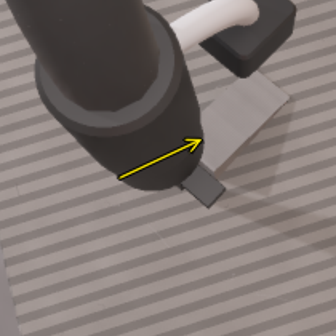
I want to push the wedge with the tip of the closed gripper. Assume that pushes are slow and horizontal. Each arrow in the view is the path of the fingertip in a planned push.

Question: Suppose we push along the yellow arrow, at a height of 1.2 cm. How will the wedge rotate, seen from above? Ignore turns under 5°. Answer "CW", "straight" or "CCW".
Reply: straight
